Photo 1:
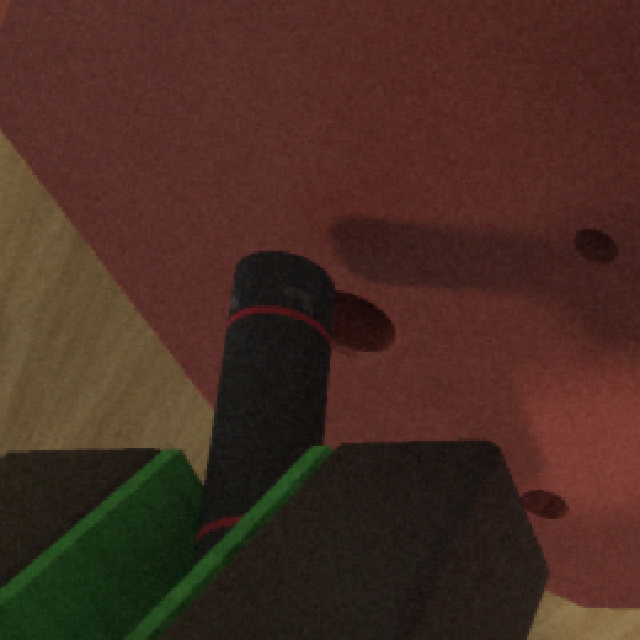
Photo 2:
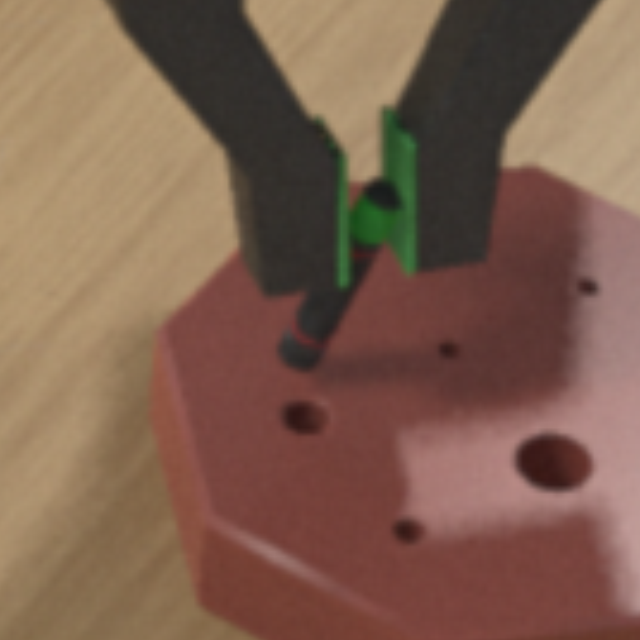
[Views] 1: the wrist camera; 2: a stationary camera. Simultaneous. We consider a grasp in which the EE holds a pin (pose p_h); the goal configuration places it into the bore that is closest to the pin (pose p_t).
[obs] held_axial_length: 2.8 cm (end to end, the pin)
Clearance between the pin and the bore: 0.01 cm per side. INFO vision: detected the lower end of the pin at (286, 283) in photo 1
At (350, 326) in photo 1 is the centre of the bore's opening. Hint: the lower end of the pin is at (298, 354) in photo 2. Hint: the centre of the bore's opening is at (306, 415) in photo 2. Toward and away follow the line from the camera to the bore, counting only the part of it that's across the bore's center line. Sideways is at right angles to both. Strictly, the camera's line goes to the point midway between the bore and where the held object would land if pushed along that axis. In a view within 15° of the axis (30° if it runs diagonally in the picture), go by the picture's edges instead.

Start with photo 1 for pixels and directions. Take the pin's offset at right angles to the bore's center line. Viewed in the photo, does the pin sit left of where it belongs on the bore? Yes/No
Yes
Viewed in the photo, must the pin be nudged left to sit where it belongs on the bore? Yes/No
No
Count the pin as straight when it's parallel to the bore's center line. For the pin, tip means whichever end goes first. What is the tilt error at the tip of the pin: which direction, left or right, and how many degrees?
Left, 14°
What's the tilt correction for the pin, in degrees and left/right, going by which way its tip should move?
14° right
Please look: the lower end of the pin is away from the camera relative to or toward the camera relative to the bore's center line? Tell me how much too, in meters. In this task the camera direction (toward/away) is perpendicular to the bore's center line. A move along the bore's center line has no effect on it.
toward, 0.0049 m
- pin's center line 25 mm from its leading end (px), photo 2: (373, 214)
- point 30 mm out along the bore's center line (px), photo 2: (327, 232)
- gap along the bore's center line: 0.0035 m
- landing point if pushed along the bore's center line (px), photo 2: (295, 375)
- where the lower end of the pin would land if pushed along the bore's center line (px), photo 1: (307, 249)
